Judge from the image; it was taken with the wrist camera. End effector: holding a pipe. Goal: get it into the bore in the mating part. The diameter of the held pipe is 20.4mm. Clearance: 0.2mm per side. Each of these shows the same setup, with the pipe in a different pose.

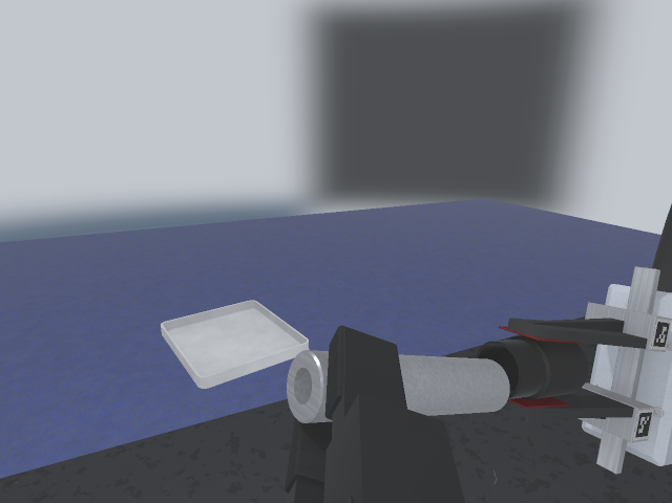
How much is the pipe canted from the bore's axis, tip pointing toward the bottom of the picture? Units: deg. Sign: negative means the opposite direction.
4

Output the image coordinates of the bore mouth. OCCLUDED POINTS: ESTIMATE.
(496, 370)

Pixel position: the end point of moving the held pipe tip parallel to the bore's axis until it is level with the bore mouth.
(496, 383)

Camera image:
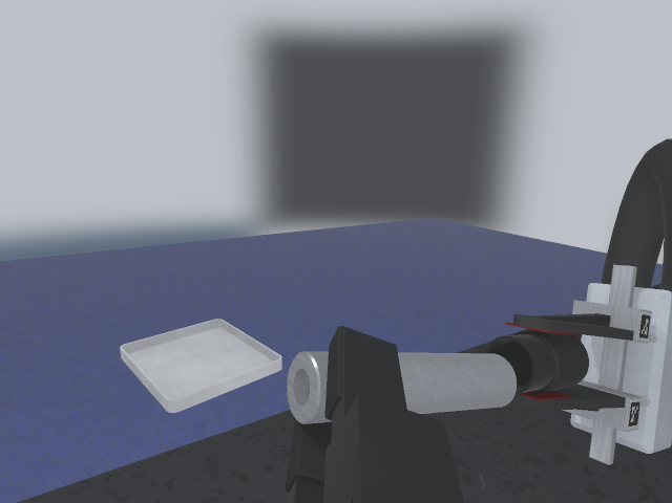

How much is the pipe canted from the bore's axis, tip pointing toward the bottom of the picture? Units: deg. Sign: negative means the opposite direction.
4

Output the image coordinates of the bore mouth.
(508, 364)

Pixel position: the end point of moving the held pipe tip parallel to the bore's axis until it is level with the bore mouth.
(510, 377)

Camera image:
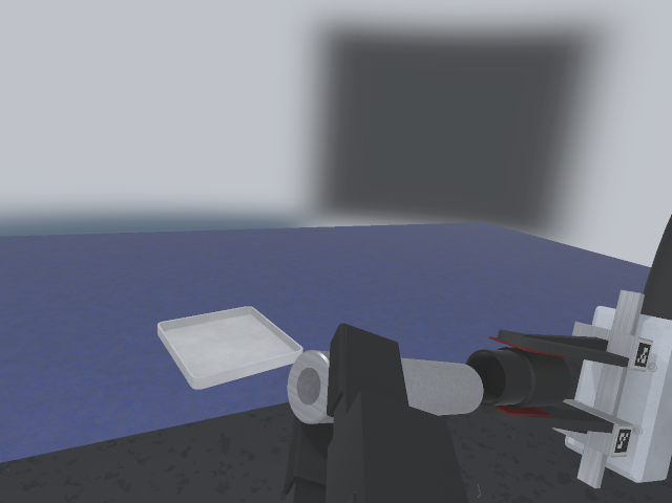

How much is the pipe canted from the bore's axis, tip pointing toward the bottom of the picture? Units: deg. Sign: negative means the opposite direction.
1

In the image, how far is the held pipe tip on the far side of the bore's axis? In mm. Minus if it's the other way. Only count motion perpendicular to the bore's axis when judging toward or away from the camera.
3

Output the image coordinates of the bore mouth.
(485, 377)

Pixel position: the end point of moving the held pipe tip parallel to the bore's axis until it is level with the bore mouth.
(479, 387)
